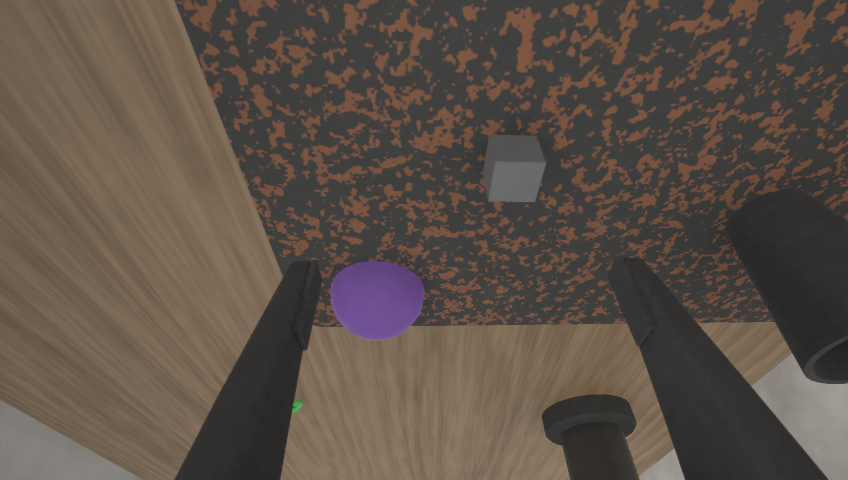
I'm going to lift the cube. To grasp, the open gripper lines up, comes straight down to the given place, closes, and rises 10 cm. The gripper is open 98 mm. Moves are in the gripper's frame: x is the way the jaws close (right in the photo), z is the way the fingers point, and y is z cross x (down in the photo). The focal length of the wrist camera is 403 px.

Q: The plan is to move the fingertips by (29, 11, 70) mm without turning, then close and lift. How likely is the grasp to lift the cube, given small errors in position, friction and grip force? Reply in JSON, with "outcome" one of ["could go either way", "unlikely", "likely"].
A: {"outcome": "likely"}

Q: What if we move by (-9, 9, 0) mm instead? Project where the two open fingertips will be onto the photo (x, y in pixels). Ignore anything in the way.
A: (300, 286) and (578, 283)

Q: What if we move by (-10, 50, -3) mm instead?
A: (317, 353) and (550, 350)

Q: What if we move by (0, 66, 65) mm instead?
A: (361, 258) and (534, 256)
